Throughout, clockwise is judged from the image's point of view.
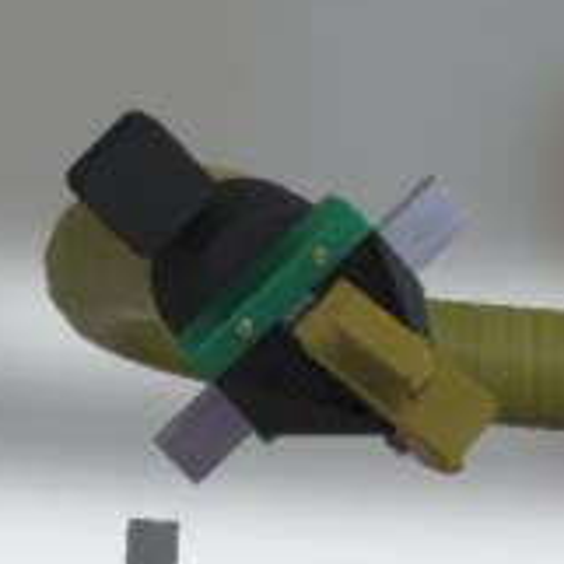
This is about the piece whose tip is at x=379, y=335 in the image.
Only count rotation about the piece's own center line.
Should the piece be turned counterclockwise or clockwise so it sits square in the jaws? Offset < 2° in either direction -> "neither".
clockwise
